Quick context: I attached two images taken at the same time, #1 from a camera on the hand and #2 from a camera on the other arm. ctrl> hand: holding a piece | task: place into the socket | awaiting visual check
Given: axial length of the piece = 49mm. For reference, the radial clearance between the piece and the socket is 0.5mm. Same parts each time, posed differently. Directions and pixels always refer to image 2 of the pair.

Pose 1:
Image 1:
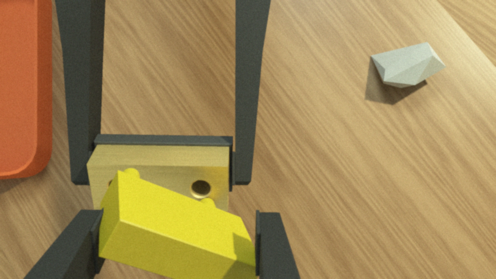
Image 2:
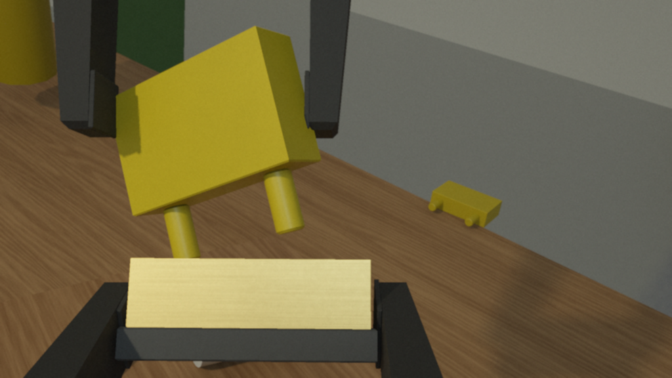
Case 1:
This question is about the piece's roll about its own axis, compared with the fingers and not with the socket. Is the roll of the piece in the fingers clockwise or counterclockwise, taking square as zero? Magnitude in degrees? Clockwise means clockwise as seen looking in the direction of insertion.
30° clockwise
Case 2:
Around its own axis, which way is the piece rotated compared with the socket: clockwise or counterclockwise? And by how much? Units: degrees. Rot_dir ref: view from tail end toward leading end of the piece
31° clockwise
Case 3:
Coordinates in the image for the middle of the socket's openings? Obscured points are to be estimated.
(256, 263)
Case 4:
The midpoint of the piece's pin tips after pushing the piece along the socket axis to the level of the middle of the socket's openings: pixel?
(236, 262)
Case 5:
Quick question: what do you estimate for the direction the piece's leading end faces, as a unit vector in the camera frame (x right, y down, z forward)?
[0.25, 0.96, -0.10]

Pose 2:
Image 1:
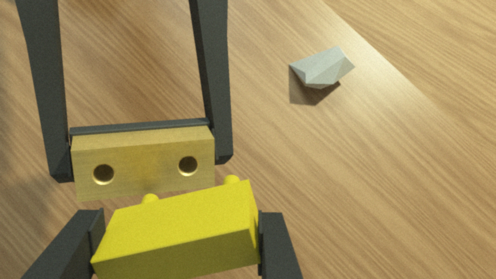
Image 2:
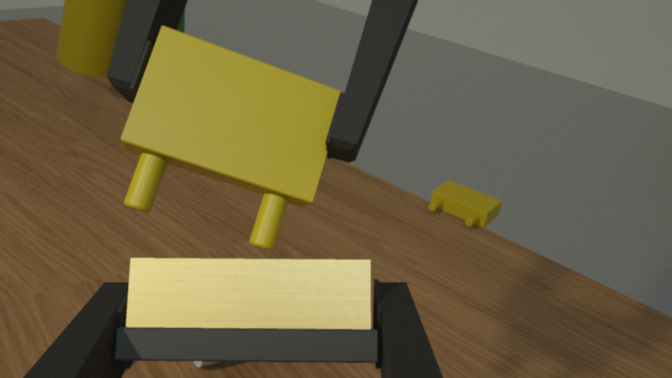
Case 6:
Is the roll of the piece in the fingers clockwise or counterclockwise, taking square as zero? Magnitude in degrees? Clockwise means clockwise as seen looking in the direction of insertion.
15° counterclockwise
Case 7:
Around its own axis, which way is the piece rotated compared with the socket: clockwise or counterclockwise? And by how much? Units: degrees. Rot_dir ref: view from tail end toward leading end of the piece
15° counterclockwise
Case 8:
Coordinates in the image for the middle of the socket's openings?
(256, 263)
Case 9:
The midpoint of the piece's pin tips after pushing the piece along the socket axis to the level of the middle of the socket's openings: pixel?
(198, 264)
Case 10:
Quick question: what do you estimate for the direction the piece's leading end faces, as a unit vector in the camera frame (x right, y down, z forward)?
[-0.28, 0.94, -0.19]

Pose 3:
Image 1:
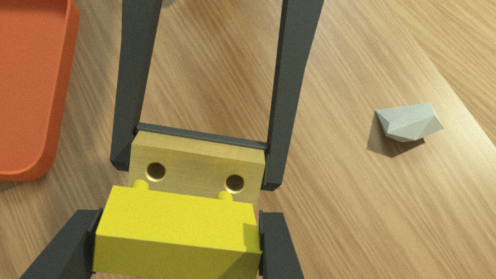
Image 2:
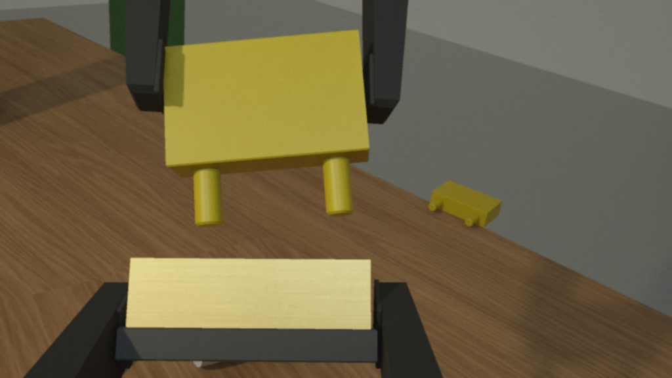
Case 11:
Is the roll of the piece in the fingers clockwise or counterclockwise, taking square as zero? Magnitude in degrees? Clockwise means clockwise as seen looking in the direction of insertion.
10° clockwise
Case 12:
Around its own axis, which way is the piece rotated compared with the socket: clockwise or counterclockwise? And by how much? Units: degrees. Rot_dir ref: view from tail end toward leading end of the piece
2° clockwise
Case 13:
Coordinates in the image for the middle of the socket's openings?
(256, 263)
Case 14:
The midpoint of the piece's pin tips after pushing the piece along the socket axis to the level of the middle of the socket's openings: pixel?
(273, 263)
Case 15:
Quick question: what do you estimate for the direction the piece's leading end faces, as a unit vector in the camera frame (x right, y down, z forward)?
[0.08, 0.98, -0.19]
